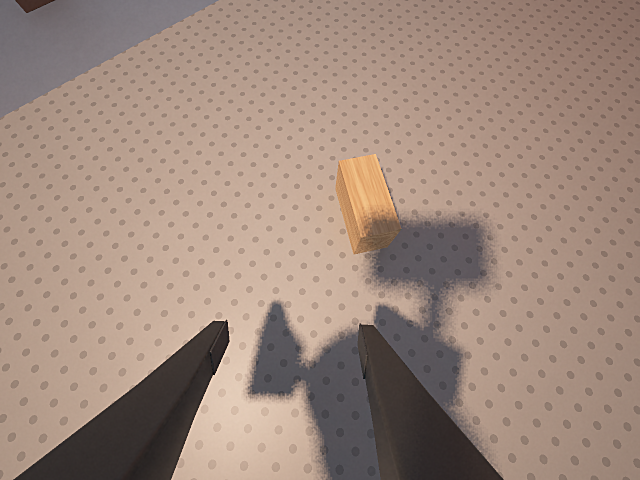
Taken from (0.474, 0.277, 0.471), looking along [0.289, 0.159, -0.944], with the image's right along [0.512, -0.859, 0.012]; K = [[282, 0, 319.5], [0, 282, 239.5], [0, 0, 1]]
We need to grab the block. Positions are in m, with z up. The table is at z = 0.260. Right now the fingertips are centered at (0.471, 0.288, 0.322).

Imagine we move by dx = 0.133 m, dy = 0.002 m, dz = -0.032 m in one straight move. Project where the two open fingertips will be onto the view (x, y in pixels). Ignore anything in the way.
(347, 169) and (434, 172)

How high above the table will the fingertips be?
0.030 m

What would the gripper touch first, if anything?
The block
